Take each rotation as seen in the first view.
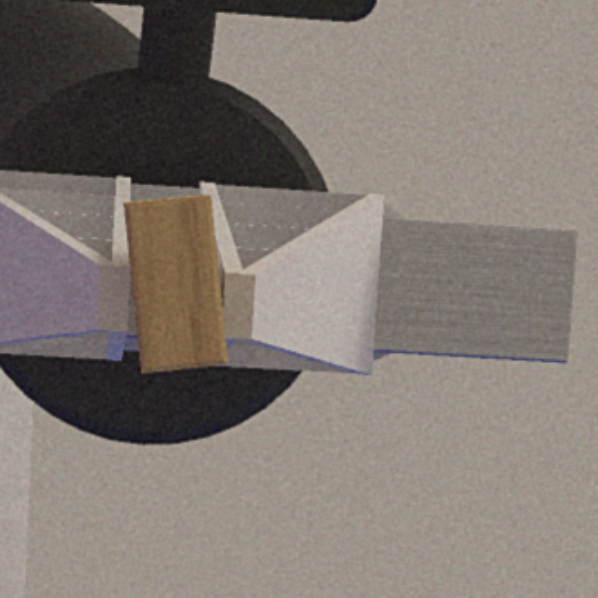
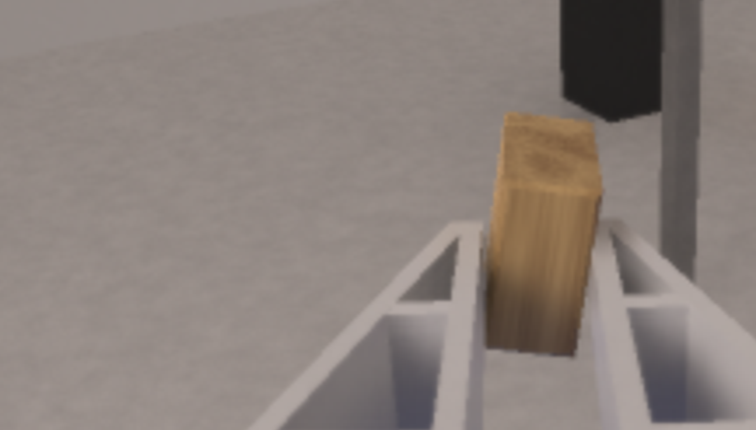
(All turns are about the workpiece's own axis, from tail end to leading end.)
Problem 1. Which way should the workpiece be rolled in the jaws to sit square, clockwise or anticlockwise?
Clockwise
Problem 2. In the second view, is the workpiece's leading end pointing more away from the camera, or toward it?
Away
